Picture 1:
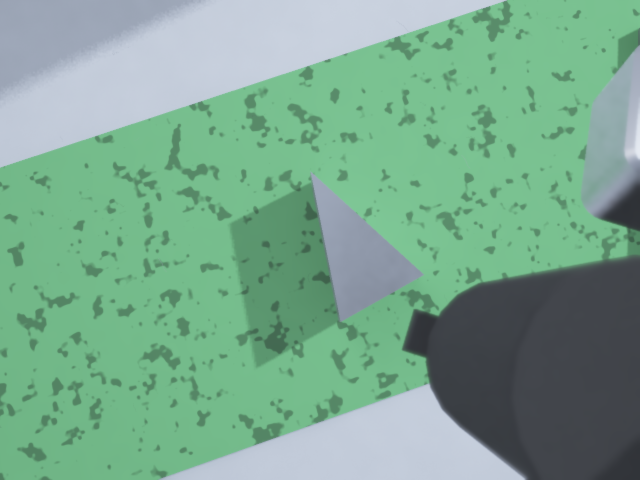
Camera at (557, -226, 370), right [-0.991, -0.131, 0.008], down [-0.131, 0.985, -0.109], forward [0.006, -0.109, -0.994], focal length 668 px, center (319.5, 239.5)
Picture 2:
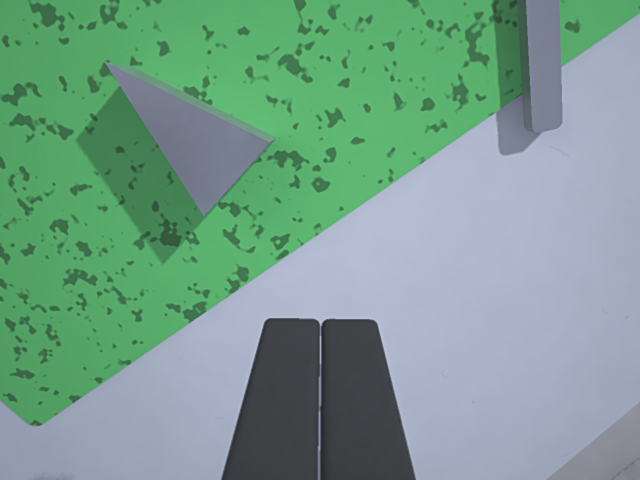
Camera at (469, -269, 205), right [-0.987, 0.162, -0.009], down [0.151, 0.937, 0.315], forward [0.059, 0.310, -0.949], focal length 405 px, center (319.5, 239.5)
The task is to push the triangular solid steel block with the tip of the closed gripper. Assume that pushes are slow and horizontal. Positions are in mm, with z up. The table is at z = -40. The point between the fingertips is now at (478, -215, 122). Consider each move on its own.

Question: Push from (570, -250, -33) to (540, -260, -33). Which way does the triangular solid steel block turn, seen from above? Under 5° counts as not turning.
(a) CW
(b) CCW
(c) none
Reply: c

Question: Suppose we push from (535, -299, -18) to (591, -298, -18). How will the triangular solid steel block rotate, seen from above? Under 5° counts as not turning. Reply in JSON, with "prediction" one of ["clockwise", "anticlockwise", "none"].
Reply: {"prediction": "anticlockwise"}

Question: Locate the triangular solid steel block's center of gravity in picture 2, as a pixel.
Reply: (203, 140)

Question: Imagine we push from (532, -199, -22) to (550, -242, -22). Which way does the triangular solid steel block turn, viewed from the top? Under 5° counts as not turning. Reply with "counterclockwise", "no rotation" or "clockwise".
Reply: clockwise

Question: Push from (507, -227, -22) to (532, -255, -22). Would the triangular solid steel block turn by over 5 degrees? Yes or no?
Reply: No

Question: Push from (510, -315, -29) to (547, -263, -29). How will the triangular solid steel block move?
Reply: It slides, and turns counterclockwise by about 25° (seen from above).
